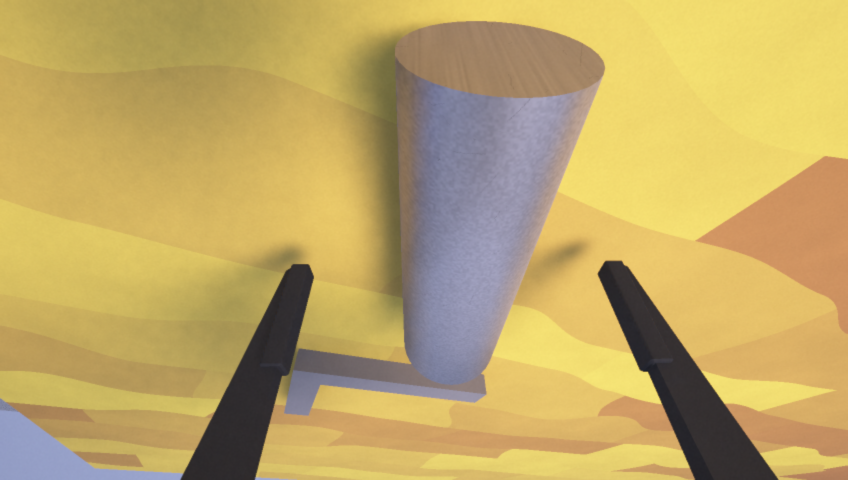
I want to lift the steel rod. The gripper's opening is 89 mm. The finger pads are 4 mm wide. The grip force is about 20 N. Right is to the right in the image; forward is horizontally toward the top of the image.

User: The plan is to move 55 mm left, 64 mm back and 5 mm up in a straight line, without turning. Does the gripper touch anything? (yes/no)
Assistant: yes
